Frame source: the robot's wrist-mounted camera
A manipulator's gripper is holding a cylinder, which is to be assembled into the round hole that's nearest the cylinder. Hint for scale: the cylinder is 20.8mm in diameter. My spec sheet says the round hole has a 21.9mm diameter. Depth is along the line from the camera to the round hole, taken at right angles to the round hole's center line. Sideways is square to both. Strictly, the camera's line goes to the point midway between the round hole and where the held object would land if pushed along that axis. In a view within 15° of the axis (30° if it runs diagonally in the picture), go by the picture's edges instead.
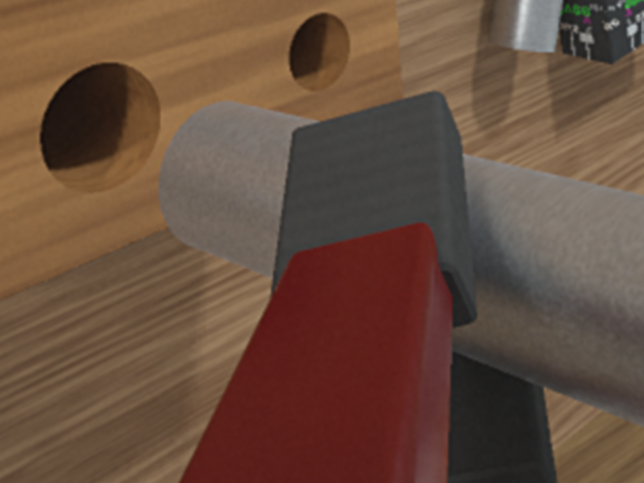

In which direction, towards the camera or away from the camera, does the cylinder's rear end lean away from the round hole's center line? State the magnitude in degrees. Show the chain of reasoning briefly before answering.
If it were straight, the cylinder would be seen about 39° from end-on
It's seen about 42° from end-on
Its rear end leans 42 - 39 = 3° away from the camera, so its leading end points towards the camera
Answer: away, 3°
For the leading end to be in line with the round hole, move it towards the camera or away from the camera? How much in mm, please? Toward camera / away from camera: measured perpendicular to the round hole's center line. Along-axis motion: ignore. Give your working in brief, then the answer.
Leading end at [219, 174], round hole at [102, 127]
Gap along the axis ≈ 31.5 mm
Pushed straight in, it lands at [110, 122]
Its miss has a component of 3.8 px away from the camera
Scale that way ≈ 5.22 px/mm
Offset = 3.8 / 5.22 = 0.7 mm
Answer: towards, 0.7 mm
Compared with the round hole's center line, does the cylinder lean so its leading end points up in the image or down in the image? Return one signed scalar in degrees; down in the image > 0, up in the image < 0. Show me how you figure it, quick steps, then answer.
Leading end at [219, 174]
50 mm back along its center line: [518, 267]
If it were straight, that would be at [492, 306]
The difference has a component of 47.1 px up in the image
At about 9.69 px/mm, that's 47.1 / 9.69 = 4.9 mm
Its rear end leans asin(4.9 / 50) = 6° that way, so its leading end points down in the image
Answer: +6
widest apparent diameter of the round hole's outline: 136 px
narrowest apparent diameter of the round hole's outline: 114 px
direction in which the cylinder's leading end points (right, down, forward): [-0.71, -0.08, 0.70]
